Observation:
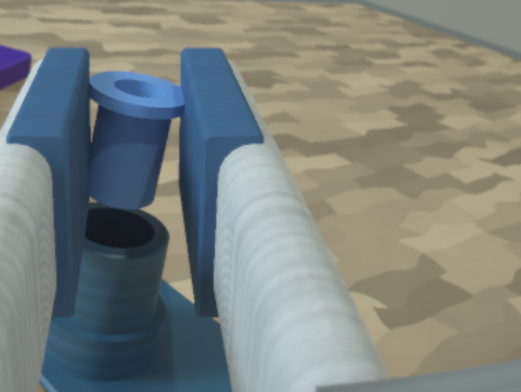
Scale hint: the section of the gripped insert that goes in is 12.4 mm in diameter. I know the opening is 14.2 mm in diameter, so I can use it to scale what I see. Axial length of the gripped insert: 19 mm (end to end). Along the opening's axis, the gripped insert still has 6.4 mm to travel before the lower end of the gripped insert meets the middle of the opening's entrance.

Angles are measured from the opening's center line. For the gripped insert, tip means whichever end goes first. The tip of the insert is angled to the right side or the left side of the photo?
It is angled to the left side.
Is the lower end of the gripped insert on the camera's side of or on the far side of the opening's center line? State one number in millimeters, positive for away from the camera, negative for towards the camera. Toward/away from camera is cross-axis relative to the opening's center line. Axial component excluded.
1
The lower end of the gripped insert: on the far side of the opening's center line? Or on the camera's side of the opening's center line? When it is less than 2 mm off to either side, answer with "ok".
ok
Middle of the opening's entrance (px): [114, 227]
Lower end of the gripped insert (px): [118, 191]
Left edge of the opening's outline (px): [74, 220]
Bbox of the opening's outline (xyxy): [73, 207, 154, 248]
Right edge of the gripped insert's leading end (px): [154, 198]
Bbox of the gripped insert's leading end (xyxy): [83, 175, 154, 209]
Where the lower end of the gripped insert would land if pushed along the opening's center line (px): [113, 224]
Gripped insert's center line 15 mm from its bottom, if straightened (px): [131, 110]
